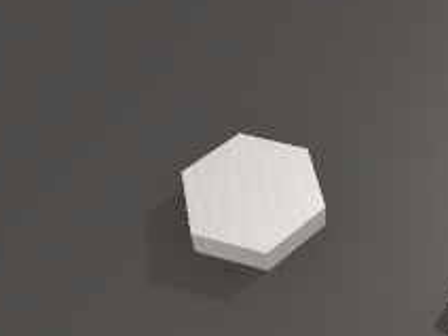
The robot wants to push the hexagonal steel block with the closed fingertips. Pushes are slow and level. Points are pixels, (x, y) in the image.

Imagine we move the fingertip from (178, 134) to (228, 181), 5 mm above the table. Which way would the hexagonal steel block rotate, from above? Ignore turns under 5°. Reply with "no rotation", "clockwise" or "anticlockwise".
no rotation
